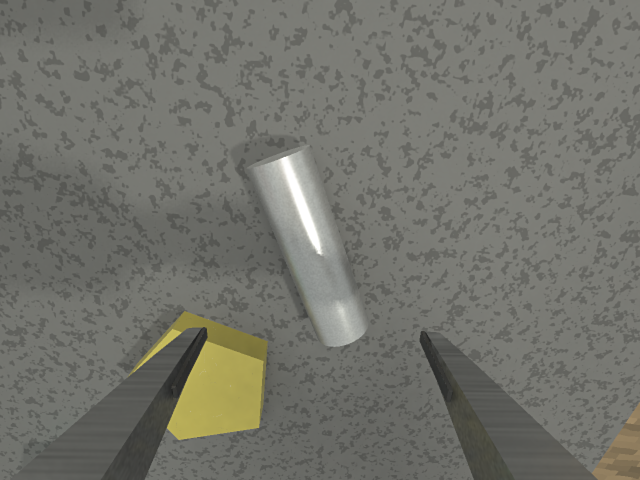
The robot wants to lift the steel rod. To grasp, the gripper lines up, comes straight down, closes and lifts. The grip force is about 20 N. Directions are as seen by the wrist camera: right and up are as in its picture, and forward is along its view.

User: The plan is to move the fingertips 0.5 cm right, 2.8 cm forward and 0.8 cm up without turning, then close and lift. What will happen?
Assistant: It slips out of the fingers as they lift.
